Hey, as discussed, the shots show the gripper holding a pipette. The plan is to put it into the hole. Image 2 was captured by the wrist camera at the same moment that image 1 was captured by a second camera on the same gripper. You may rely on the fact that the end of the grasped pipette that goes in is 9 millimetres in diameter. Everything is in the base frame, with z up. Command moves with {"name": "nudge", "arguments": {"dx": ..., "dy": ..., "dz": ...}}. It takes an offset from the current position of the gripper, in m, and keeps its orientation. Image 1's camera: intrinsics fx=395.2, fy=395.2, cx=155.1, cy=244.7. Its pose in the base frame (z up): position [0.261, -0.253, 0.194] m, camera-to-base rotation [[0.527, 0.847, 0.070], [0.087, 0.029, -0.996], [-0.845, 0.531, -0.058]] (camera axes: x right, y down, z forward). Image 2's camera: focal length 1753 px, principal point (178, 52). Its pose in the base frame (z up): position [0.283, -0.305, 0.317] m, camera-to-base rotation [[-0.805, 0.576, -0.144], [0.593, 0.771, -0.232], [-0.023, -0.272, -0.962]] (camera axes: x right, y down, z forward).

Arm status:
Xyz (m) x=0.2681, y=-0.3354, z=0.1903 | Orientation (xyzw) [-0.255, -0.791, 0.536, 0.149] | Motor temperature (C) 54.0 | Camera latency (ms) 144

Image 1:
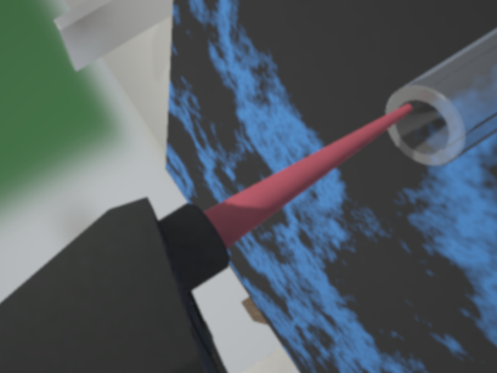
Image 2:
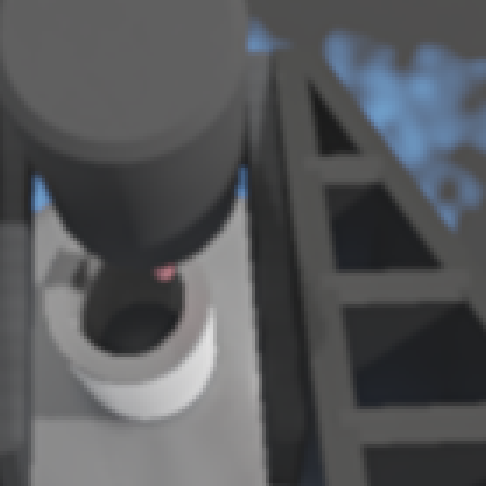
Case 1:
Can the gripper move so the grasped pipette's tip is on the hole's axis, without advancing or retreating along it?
{"name": "nudge", "arguments": {"dx": 0.0049, "dy": 0.0000, "dz": 0.0000}}

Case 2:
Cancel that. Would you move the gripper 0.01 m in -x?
{"name": "nudge", "arguments": {"dx": -0.0100, "dy": 0.0000, "dz": 0.0000}}
